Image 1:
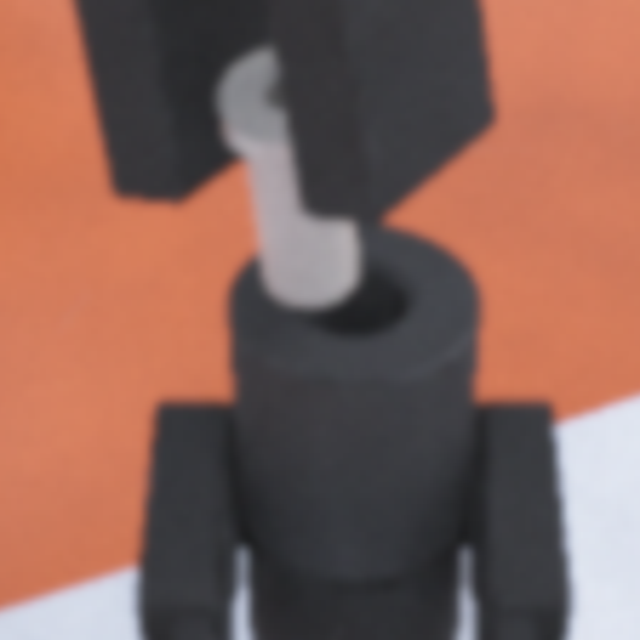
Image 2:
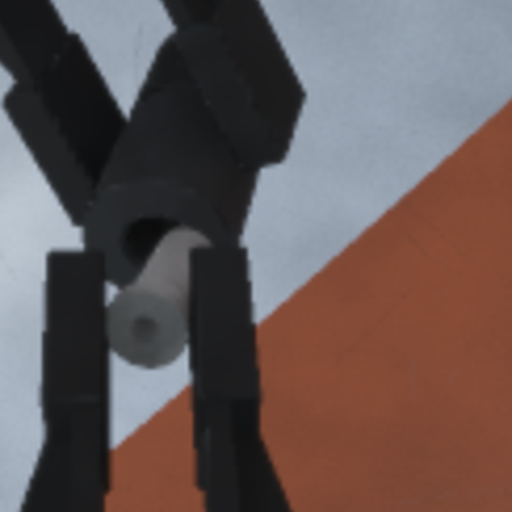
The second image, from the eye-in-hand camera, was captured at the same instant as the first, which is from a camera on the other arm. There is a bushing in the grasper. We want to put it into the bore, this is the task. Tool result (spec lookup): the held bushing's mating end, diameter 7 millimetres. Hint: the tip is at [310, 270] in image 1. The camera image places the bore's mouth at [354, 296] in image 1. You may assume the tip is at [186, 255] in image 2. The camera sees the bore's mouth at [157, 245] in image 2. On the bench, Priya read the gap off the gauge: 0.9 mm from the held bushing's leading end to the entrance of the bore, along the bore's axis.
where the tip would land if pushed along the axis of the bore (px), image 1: [311, 279]
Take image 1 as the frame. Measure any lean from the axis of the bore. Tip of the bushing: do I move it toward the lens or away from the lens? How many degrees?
Toward the lens, 12°
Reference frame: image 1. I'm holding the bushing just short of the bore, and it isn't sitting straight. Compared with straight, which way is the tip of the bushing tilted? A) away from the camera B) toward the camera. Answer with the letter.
A
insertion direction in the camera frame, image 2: [0.21, -0.57, 0.80]
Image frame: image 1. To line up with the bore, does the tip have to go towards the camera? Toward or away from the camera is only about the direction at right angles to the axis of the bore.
yes
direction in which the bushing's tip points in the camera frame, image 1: [0.06, 0.60, 0.80]
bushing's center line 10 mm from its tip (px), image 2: [165, 293]
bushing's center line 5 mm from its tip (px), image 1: [305, 227]
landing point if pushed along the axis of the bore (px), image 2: [187, 250]
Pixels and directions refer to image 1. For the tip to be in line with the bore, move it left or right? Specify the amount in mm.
3.2 mm right
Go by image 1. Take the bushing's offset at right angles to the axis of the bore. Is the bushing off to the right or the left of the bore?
It's off to the left.
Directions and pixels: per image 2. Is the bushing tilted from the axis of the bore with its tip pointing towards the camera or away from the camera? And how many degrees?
11° away
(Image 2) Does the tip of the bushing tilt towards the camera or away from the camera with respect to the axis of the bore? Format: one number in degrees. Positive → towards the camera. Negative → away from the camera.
-11
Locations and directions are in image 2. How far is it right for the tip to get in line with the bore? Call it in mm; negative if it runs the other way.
-3.7
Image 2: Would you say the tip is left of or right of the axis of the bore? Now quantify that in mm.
3.7 mm right
